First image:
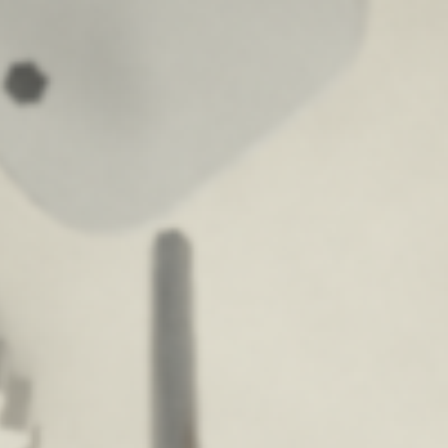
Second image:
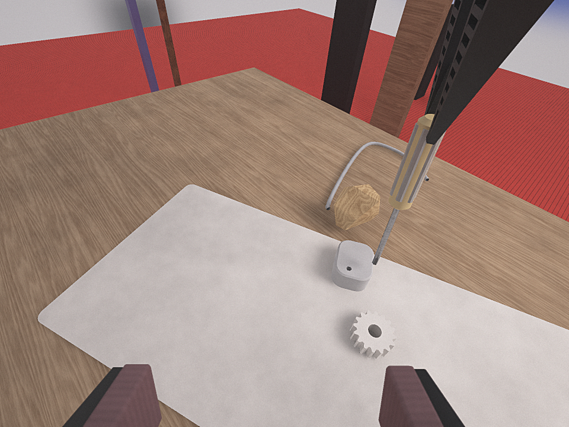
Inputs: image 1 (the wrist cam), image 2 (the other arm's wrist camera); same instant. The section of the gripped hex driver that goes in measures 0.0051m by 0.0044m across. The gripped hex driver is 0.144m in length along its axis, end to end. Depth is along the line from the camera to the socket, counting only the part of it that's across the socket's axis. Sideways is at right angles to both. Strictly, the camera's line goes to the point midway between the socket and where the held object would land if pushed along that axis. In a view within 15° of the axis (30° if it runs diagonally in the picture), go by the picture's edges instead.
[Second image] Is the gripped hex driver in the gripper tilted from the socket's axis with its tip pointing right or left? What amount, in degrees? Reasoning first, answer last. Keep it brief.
Tip at [374, 263]
50 mm back along its center line: [389, 226]
If it were straight, that would be at [392, 229]
The difference has a component of 3.3 px left
At about 1.26 px/mm, that's 3.3 / 1.26 = 2.6 mm
Its tail end leans asin(2.6 / 50) = 3° that way, so its tip points right
Final answer: right, 3 degrees

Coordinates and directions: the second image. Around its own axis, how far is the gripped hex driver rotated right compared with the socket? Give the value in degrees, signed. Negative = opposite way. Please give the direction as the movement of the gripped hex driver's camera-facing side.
0

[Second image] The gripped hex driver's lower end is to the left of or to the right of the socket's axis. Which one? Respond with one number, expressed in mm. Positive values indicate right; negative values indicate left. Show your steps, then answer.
Tip at [374, 263], socket at [348, 268]
Gap along the axis ≈ 12.6 mm
Pushed straight in, it lands at [370, 270]
Its miss has a component of 20.7 px right
Scale that way ≈ 1.04 px/mm
Offset = 20.7 / 1.04 = 19.9 mm
Final answer: 19.9

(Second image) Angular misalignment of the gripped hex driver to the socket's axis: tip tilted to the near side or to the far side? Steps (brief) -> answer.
If it were straight, the gripped hex driver would be seen about 40° from end-on
It's seen about 43° from end-on
Its tail end leans 43 - 40 = 3° to the far side, so its tip points to the near side
Final answer: near side
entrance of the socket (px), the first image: [24, 83]
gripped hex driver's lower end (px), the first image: [170, 246]
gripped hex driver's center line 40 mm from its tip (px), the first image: [174, 400]
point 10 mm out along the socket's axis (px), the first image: [19, 119]
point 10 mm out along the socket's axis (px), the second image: [351, 262]
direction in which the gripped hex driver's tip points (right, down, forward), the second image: [-0.04, 0.73, 0.68]
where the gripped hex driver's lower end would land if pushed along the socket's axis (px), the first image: [172, 198]

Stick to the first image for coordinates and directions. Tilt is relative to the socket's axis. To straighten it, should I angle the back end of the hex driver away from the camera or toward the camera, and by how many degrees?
Away from the camera, 4 degrees

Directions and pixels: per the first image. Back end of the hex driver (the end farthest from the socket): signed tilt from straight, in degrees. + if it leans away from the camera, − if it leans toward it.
-4°

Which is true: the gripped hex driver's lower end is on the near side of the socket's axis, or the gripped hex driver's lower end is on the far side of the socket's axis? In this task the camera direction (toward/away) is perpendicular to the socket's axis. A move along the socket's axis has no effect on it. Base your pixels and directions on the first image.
far side

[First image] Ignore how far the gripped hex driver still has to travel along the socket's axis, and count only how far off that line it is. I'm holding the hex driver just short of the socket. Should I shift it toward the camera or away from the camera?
I should shift it toward the camera.

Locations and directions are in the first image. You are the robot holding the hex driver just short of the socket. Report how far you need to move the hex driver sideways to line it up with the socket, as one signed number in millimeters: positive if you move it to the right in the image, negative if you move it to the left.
-18.7 mm

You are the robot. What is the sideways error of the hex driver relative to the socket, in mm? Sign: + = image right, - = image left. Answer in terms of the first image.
+18.7 mm
